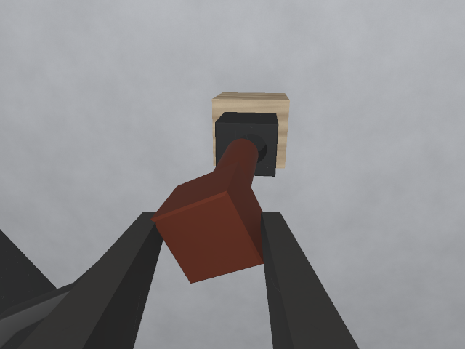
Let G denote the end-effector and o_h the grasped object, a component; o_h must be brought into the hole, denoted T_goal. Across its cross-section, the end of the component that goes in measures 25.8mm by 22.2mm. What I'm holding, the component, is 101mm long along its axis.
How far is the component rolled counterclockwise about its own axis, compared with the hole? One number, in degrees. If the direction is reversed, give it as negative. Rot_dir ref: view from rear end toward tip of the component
26
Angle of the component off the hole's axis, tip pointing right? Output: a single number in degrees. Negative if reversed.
2
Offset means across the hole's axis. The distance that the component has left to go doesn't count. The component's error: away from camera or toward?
Away from the camera.
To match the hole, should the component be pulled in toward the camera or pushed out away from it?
Pulled in
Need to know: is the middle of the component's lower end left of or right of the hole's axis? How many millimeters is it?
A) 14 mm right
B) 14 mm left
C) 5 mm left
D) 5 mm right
C
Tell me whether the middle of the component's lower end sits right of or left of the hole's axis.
left
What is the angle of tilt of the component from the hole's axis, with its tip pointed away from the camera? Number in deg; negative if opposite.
-2
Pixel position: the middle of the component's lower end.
[242, 154]
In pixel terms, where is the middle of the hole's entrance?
[251, 149]
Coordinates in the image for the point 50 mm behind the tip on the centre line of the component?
[229, 184]
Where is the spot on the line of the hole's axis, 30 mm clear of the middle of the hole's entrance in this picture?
[248, 162]
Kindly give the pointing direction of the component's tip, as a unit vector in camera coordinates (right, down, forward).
[0.16, -0.38, 0.91]
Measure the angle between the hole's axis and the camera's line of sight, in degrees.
16°
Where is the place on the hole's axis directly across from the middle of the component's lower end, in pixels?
[250, 154]
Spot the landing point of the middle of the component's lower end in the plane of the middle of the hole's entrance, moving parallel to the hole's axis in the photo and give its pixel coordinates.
[243, 149]
